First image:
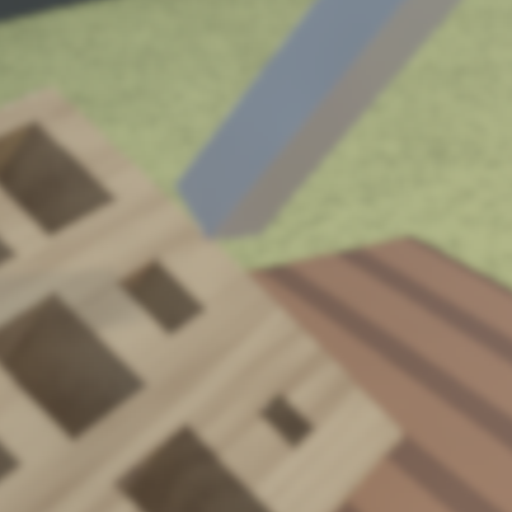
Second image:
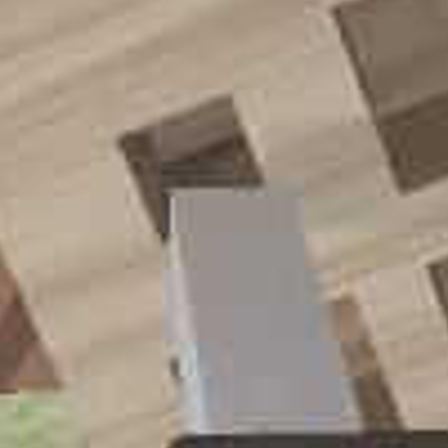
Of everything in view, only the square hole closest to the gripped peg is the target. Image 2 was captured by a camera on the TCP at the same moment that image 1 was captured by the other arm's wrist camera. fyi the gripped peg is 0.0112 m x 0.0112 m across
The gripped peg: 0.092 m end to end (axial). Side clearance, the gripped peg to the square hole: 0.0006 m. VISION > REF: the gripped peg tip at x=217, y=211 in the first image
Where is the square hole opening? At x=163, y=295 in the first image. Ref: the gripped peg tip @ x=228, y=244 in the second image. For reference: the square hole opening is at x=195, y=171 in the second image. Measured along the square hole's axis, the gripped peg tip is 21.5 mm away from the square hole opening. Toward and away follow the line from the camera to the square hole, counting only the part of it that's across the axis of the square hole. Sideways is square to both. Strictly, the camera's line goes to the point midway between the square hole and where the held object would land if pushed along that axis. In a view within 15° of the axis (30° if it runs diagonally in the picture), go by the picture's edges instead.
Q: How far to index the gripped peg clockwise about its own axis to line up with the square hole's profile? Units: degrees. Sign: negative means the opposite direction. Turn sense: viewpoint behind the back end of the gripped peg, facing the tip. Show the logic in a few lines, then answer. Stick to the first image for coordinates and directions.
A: Across its tip, its midline runs from x=201, y=183 to x=233, y=239
Matched to the square hole, that would run from x=192, y=186 to x=242, y=236
So it's rolled about 22° clockwise
Answer: -22

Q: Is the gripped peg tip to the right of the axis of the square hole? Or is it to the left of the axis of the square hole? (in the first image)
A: left

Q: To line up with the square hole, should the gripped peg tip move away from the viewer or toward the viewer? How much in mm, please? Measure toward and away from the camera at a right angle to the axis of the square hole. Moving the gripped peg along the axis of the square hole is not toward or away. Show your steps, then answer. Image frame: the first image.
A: The first image: tip at x=217, y=211, square hole at x=163, y=295
The second image: tip at x=228, y=244, square hole at x=195, y=171
Let g be the gap along the axis, d the offset away from the first image's camera, and s the offset to the right in the first image
s ≈ -1.7 mm
In the first image it looks 15.6 mm out along the axis: 0.8 g + 0.6 d = 15.6
In the second image it looks 2.9 mm across the axis (right is positive): -0.86 d - 0.5 s = 2.9
Solving: g = 21.3 mm, d = -2.4 mm
Answer: away, 2.4 mm

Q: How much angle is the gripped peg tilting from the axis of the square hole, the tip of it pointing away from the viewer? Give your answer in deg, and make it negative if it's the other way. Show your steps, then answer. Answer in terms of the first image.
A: Tip at x=217, y=211
30 mm back along its center line: x=321, y=81
If it were straight, that would be at x=324, y=76
The difference has a component of 5.2 px toward the viewer
At about 3.05 px/mm, that's 5.2 / 3.05 = 1.7 mm
Its back end leans asin(1.7 / 30) = 3° that way, so its tip points away from the viewer
Answer: 3

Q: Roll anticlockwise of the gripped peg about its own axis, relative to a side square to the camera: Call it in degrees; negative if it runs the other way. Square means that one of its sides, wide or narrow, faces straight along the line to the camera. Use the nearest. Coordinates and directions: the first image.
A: -33
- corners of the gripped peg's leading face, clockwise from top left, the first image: x=174, y=184, x=227, y=182, x=259, y=237, x=207, y=241
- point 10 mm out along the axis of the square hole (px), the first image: x=193, y=257
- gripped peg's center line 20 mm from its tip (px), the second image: x=244, y=316
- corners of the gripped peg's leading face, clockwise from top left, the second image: x=170, y=188, x=288, y=186, x=285, y=299, x=170, y=301
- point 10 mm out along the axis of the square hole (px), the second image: x=196, y=203
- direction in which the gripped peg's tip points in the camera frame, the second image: [-0.02, -0.46, 0.89]
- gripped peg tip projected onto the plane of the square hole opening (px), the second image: x=223, y=172
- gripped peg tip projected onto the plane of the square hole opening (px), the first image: x=149, y=296
